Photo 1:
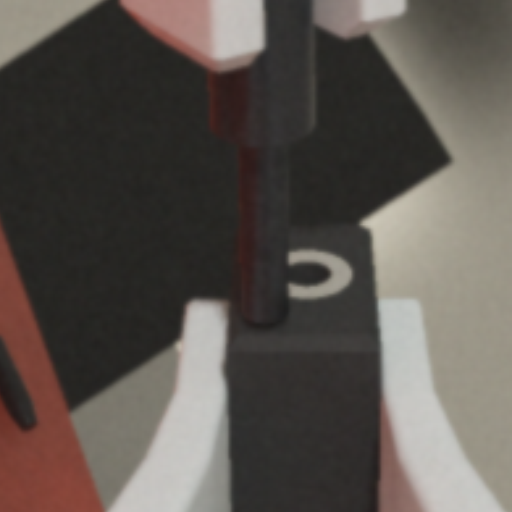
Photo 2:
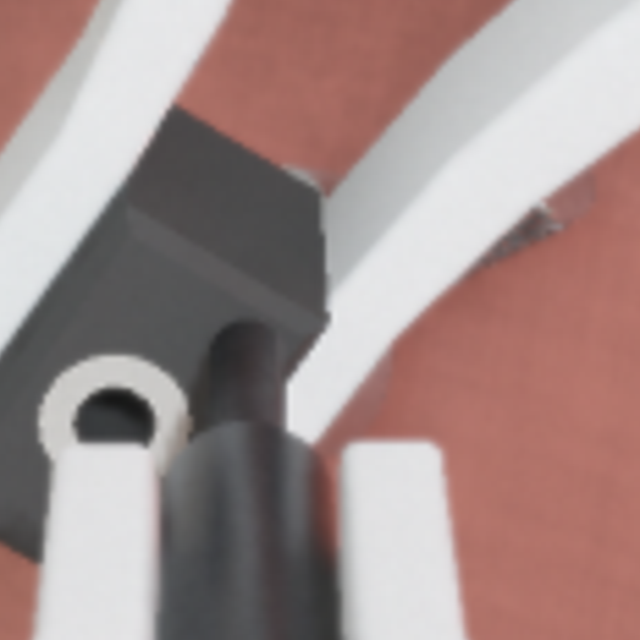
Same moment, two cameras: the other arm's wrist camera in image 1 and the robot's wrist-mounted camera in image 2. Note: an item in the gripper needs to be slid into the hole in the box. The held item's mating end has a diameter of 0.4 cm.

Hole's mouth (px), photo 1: (306, 274)
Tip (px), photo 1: (266, 316)
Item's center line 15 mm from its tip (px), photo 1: (263, 157)
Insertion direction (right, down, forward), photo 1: [0.00, 0.91, 0.40]
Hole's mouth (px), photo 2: (114, 424)
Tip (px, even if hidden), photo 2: (247, 349)
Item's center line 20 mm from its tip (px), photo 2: (248, 518)
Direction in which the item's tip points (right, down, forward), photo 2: [-0.03, -0.29, 0.96]
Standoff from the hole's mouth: 0 mm
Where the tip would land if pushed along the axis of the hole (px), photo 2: (247, 346)
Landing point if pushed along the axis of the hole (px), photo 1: (266, 321)
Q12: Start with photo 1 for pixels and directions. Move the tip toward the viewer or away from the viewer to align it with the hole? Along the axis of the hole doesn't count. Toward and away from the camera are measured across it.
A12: Away
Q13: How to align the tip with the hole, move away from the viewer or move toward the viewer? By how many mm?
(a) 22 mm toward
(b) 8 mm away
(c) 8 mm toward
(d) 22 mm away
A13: b
